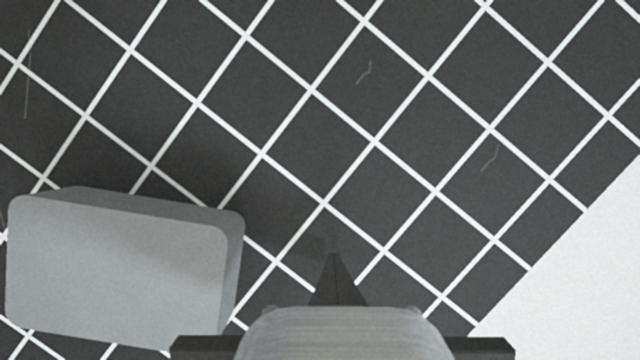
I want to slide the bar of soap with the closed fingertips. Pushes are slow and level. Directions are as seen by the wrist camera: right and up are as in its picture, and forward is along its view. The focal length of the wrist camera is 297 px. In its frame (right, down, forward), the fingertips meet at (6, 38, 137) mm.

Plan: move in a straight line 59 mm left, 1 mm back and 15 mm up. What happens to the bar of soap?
It slides, and turns counterclockwise by about 10° (seen from above).

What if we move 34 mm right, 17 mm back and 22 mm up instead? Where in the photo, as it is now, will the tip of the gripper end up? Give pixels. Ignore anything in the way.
(420, 219)
